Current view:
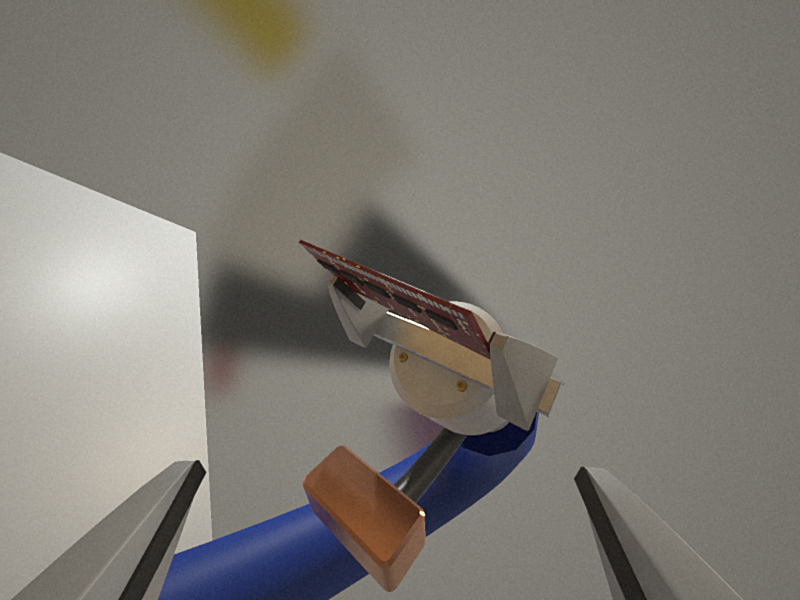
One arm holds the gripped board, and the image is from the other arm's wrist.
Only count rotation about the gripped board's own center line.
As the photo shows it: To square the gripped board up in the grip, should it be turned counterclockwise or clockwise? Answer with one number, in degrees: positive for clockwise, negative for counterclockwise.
-4

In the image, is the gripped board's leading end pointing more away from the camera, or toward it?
Toward

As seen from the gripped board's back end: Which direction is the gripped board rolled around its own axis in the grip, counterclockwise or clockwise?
Counterclockwise

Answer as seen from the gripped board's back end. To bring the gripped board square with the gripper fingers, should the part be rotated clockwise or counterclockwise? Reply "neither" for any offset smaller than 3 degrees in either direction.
Clockwise
